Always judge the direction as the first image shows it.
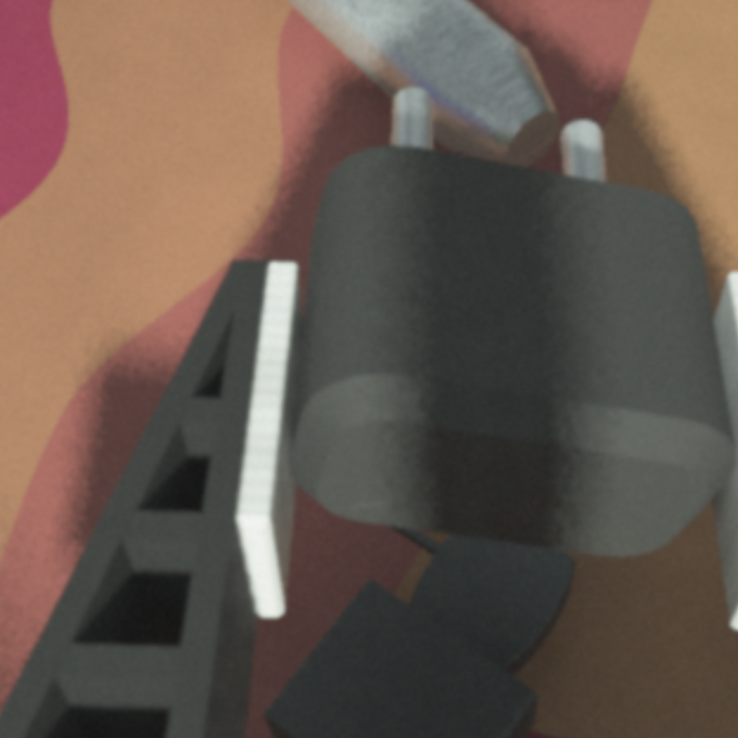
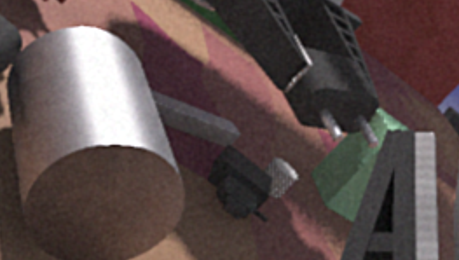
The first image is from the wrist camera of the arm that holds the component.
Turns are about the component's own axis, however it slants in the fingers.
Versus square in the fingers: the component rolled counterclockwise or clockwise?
Clockwise
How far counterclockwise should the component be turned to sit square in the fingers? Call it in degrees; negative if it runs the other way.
12.8
